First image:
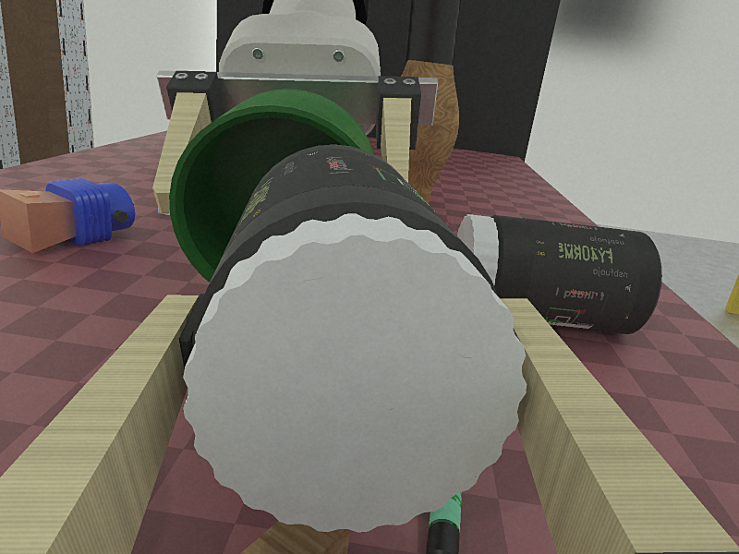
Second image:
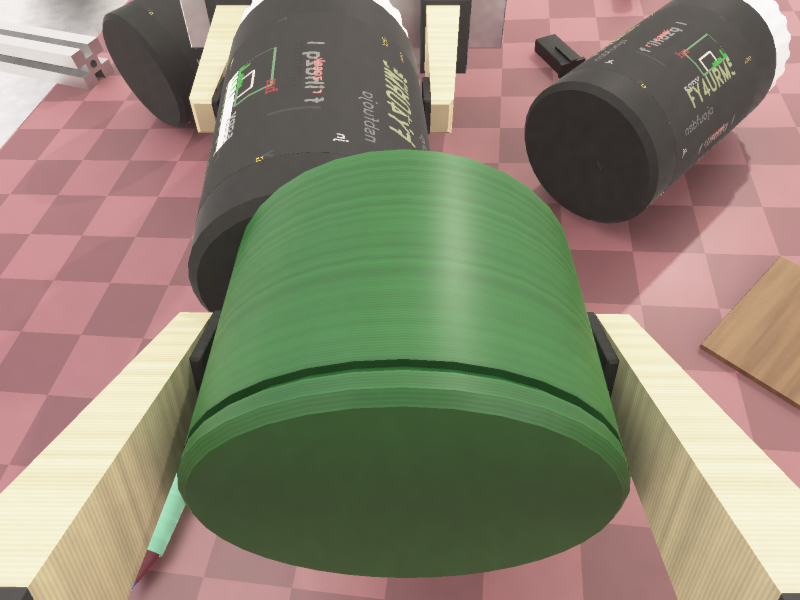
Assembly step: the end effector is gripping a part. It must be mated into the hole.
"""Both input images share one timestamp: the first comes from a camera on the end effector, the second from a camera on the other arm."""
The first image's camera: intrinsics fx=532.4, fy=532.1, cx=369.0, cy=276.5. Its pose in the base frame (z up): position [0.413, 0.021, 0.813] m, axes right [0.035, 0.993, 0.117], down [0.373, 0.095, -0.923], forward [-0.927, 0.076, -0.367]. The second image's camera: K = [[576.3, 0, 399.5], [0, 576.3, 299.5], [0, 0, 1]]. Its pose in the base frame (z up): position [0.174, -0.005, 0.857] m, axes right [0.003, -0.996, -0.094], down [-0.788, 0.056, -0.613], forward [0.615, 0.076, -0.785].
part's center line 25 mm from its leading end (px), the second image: [322, 209]
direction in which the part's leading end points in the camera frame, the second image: [0.07, 0.80, -0.59]
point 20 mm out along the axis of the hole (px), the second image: [404, 224]
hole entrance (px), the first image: [277, 216]
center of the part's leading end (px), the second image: [321, 291]
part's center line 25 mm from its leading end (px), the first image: [337, 258]
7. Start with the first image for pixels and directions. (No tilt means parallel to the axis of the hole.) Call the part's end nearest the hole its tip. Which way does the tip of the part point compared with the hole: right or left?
Left
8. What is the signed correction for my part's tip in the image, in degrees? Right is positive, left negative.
3°
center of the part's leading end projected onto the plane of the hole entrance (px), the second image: [320, 302]
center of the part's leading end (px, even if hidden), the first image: [333, 233]
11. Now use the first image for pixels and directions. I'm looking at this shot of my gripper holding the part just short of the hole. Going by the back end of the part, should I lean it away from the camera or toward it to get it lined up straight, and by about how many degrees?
Away from the camera, 5°
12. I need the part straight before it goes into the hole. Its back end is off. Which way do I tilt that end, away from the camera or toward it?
Away from the camera.
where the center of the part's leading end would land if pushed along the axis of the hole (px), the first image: [334, 229]
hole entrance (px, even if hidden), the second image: [404, 288]
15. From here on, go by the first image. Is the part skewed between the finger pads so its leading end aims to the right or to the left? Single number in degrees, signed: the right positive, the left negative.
-4
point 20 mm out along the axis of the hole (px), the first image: [268, 238]
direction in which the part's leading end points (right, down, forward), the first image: [-0.11, -0.35, 0.93]
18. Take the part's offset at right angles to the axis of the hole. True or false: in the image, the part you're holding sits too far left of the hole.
False
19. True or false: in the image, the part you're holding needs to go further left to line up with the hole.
True
